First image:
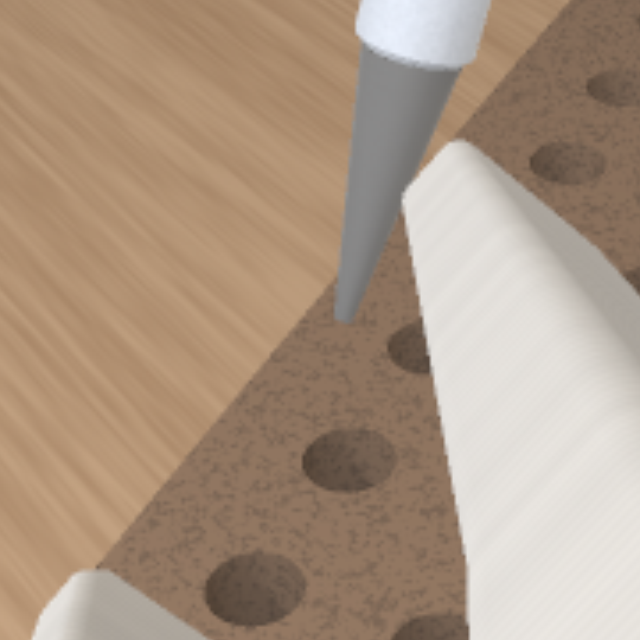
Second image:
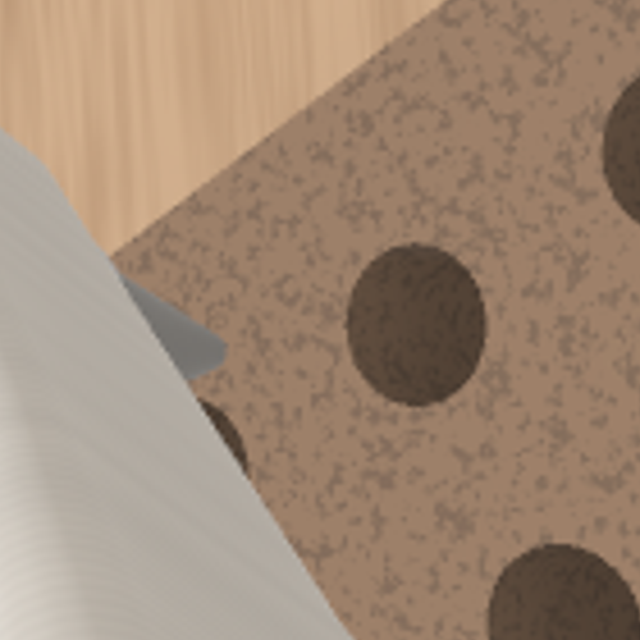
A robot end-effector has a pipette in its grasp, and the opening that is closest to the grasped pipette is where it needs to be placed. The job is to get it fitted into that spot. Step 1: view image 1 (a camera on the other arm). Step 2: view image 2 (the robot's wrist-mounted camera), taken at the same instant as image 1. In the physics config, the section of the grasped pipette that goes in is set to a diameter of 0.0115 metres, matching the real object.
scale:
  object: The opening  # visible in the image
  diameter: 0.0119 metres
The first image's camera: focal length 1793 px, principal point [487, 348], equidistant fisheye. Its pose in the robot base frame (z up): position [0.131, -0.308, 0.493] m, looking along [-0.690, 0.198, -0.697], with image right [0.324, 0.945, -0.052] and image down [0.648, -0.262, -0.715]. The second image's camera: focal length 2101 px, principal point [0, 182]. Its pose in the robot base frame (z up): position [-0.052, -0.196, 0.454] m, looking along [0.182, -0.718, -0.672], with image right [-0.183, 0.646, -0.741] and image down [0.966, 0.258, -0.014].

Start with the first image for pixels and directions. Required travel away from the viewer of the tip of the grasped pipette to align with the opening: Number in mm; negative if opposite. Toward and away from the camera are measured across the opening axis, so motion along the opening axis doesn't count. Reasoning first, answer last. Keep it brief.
The first image: leading end at [343, 318], opening at [349, 459]
The second image: leading end at [209, 351], opening at [414, 324]
Let g be the gap along the axis, d the offset away from the first image's camera, and s the offset to the right in the first image
s ≈ 0.8 mm
In the first image it looks 16.3 mm out along the axis: 0.73 g + 0.68 d = 16.3
In the second image it looks 13.0 mm out along the axis: 0.54 g - 0.41 d - 0.74 s = 13.0
Solving: g = 23.9 mm, d = -1.7 mm
Answer: 1.7
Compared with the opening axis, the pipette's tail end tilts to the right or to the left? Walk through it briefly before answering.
Leading end at [343, 318]
30 mm back along its center line: [405, 77]
If it were straight, that would be at [325, 96]
The difference has a component of 83.0 px to the right
At about 9.31 px/mm, that's 83.0 / 9.31 = 8.9 mm
Its tail end leans asin(8.9 / 30) = 17° that way, so its leading end points to the left
Answer: Right
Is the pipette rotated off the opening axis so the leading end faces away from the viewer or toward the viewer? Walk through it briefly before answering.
If it were straight, the pipette would be seen about 52° from end-on
It's seen about 64° from end-on
Its tail end leans 64 - 52 = 12° away from the viewer, so its leading end points toward the viewer
Answer: Toward
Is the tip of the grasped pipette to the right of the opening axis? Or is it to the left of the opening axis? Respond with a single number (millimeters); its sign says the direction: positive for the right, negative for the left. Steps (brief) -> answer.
Leading end at [343, 318], opening at [349, 459]
Gap along the axis ≈ 24.0 mm
Pushed straight in, it lands at [356, 468]
Its miss has a component of 6.8 px to the right
Scale that way ≈ 8.01 px/mm
Offset = 6.8 / 8.01 = 0.8 mm
Answer: 0.8
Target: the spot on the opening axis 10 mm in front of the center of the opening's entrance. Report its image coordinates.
[343, 399]
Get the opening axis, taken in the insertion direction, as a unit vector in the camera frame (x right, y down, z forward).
[0.02, 0.77, 0.64]
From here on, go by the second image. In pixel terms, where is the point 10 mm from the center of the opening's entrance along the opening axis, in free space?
[336, 323]
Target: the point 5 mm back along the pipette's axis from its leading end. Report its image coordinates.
[186, 350]
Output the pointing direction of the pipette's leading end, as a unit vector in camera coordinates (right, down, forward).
[0.39, 0.09, 0.92]
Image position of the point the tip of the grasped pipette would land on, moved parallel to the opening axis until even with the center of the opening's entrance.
[412, 352]
